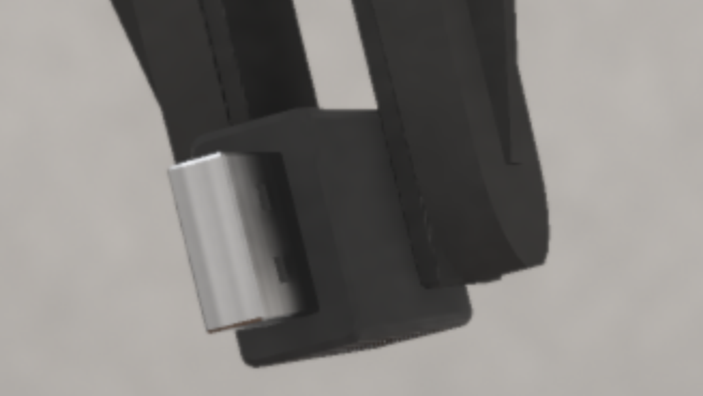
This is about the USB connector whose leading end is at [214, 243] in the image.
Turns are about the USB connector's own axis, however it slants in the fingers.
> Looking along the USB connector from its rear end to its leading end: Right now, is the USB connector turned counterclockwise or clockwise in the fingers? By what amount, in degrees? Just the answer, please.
0.0°
